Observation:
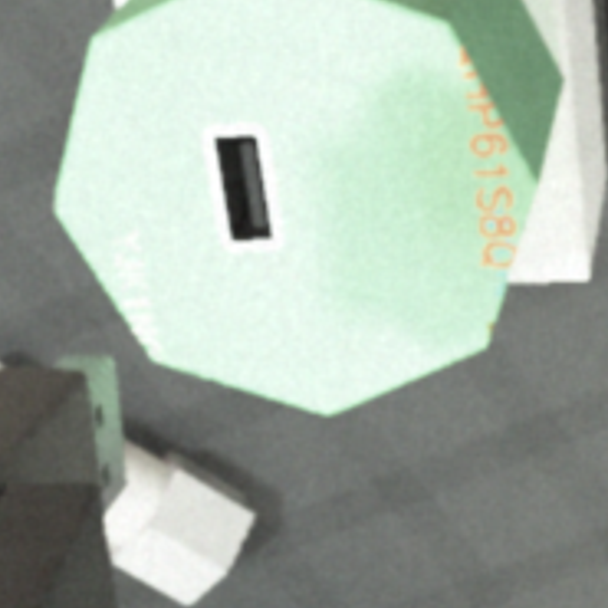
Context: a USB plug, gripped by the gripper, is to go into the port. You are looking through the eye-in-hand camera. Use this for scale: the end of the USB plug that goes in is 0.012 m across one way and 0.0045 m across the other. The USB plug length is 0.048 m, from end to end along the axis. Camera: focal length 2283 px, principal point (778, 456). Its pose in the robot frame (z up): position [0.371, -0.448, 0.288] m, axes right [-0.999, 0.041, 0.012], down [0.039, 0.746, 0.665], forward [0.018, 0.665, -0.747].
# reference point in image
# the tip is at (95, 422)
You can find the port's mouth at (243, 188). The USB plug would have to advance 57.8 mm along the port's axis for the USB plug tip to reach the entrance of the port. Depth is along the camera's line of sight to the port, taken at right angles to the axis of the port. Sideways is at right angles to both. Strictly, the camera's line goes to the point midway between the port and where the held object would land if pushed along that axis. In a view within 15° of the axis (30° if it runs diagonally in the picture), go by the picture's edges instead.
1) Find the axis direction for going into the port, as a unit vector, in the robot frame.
[0.00, 0.23, -0.97]
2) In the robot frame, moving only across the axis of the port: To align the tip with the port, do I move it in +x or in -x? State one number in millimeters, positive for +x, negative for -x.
-1
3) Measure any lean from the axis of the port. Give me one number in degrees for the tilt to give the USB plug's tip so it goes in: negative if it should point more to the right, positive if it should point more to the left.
+4°
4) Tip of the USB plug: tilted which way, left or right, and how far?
4° to the right
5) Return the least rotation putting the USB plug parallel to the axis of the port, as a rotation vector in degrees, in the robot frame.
[-7, -1, 0]
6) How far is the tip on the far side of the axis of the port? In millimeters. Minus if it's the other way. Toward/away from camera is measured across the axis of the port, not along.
-1
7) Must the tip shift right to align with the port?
yes
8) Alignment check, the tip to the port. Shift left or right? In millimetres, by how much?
right, 1 mm
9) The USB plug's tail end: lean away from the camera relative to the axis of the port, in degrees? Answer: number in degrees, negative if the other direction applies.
-5
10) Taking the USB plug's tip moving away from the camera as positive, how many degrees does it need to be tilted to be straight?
-5°
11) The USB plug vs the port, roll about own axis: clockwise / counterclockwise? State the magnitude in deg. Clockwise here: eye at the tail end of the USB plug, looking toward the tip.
clockwise, 2°
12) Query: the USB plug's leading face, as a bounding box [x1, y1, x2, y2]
[61, 355, 129, 487]
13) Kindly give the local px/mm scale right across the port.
9.6
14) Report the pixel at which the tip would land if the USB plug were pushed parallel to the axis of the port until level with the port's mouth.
(235, 176)
